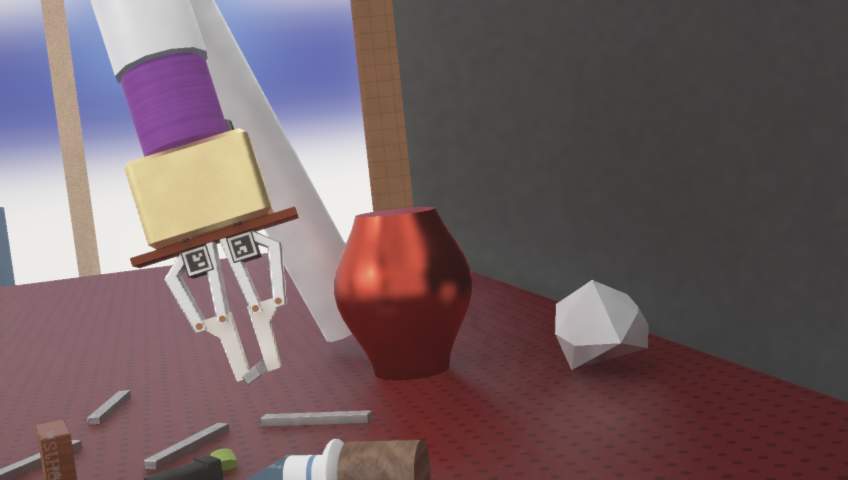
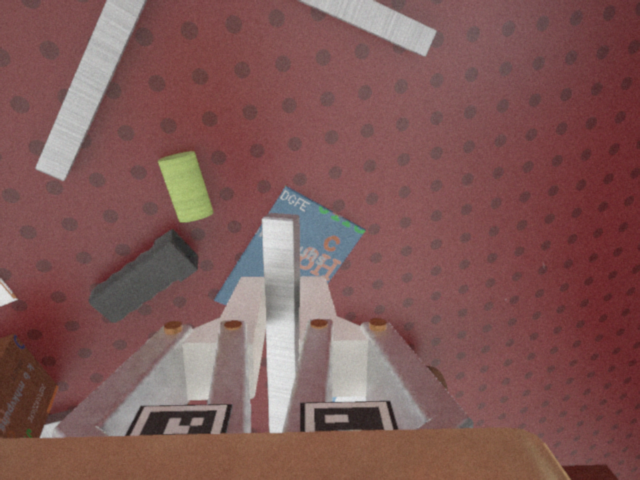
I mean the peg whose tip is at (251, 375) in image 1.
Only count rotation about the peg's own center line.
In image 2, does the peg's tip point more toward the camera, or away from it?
away

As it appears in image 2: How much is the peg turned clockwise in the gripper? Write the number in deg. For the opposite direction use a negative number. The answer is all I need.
+18
